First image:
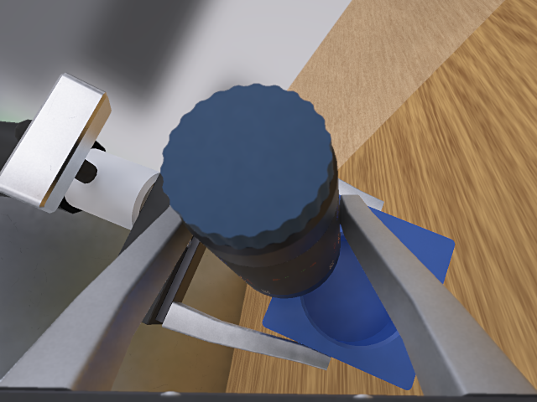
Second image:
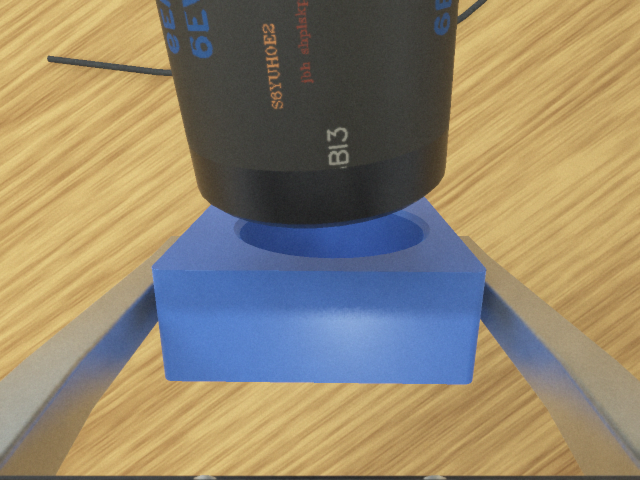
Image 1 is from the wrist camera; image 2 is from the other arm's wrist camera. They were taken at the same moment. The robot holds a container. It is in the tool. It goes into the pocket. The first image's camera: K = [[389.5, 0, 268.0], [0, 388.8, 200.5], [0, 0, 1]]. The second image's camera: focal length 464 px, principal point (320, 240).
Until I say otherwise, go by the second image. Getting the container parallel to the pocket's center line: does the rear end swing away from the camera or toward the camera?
away
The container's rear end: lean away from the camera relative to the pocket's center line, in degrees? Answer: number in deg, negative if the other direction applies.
-13
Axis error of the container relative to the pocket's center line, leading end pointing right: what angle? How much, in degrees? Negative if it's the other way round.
+4
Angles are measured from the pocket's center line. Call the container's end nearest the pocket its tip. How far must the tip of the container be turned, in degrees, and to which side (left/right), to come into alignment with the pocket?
4 degrees, left
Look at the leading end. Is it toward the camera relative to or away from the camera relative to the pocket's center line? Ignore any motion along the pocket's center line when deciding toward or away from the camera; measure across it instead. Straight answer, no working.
toward
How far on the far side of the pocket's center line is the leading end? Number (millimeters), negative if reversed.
-48.1
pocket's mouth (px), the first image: (357, 287)
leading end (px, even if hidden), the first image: (285, 244)
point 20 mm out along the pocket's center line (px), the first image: (365, 286)
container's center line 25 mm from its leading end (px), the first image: (278, 229)
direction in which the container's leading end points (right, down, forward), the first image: [0.18, 0.39, 0.90]
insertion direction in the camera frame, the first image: [0.00, 0.26, 0.97]
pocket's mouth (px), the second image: (331, 223)
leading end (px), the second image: (321, 172)
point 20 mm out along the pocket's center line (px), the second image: (331, 168)
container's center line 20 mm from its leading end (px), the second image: (314, 87)
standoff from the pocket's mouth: 27.3 mm
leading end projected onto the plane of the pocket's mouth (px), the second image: (320, 276)
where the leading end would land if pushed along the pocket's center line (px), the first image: (284, 251)
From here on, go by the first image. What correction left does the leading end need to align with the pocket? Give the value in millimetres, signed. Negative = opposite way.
-43.1
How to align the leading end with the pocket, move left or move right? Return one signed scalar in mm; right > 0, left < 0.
+43.1
